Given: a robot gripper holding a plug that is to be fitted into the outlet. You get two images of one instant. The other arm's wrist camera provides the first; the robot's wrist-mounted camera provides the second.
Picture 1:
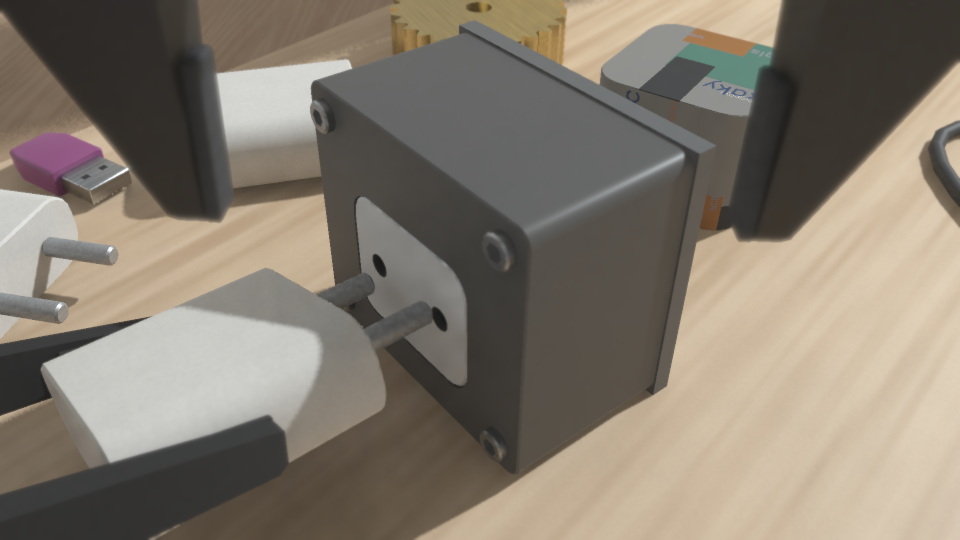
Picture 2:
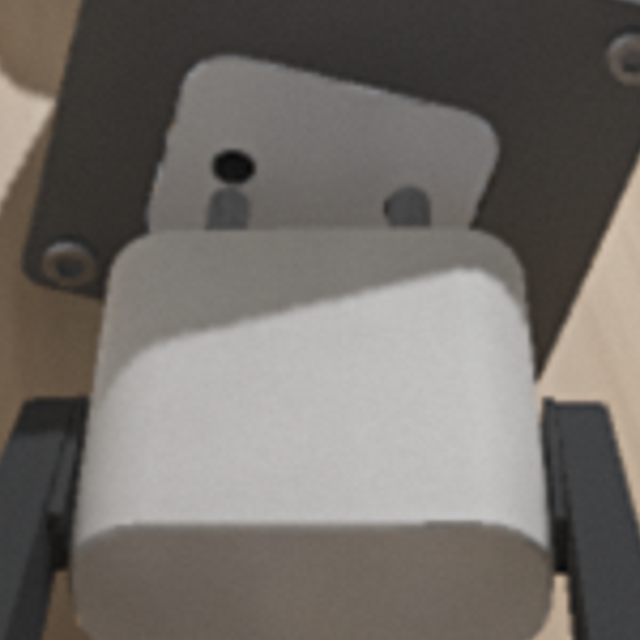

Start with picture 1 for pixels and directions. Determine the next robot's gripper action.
Turn the plug 16.5° clockwise, as seen from its rear end. Then push it straight in.
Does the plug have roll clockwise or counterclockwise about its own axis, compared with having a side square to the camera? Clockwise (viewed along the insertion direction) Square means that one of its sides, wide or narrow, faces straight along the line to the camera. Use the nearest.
clockwise
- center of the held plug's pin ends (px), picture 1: (397, 295)
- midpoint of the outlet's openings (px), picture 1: (408, 291)
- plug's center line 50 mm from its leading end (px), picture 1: (125, 430)
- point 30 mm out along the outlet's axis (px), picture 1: (258, 364)
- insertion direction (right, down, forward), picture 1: [0.78, -0.38, 0.49]
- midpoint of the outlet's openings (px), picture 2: (319, 188)
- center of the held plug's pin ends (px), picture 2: (319, 200)
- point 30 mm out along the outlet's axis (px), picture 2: (309, 378)
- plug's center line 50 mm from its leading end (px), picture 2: (311, 550)
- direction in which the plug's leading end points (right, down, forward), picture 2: [-0.02, -0.52, 0.85]
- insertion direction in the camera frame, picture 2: [0.00, -0.52, 0.85]
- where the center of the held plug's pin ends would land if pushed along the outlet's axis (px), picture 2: (319, 187)
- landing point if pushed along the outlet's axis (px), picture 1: (408, 290)
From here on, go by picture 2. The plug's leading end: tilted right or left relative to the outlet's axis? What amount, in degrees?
left, 1.1°
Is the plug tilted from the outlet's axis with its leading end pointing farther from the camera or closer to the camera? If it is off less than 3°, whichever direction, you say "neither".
neither
